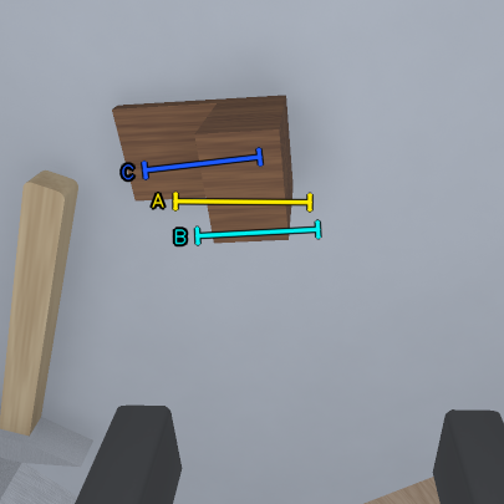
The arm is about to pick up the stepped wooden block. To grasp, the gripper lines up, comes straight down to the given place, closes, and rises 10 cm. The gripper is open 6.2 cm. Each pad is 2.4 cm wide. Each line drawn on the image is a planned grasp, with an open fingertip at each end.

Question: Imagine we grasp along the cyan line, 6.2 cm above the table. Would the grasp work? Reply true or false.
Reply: true
